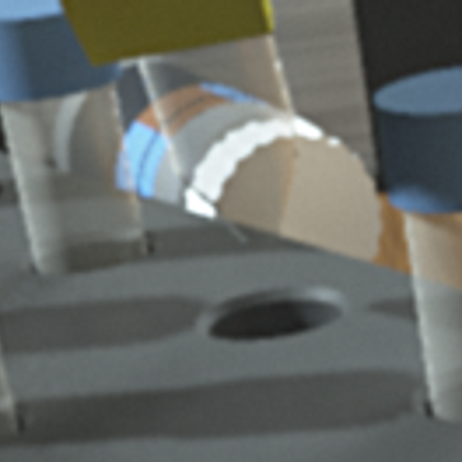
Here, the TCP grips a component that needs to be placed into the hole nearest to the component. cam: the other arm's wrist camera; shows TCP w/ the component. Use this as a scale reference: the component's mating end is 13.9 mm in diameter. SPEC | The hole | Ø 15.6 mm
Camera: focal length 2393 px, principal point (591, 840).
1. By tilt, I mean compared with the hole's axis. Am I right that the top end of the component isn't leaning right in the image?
Yes
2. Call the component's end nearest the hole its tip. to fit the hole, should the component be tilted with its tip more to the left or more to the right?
left
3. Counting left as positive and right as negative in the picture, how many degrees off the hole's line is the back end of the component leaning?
5°
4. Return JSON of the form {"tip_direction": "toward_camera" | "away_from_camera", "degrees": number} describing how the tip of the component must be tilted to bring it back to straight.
{"tip_direction": "toward_camera", "degrees": 24}
